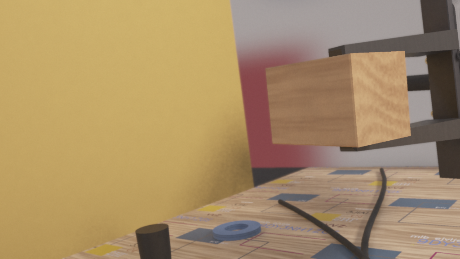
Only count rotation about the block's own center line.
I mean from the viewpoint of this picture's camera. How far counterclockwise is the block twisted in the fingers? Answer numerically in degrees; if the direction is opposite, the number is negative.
-2
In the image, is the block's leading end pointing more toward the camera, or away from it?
toward
